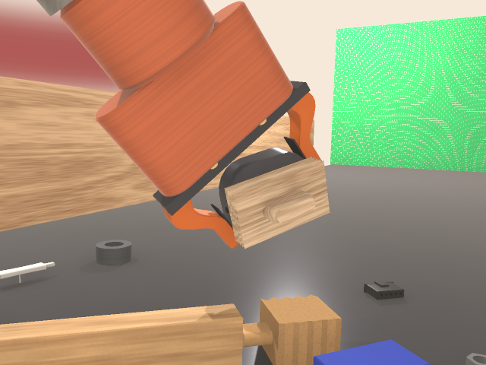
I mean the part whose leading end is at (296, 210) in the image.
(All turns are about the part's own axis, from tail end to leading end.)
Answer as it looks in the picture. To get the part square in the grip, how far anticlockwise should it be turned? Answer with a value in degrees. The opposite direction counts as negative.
25
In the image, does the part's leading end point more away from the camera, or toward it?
toward
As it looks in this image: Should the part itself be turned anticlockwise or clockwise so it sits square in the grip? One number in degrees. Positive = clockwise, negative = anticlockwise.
-25
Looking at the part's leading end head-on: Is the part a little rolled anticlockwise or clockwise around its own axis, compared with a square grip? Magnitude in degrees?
clockwise, 25 degrees
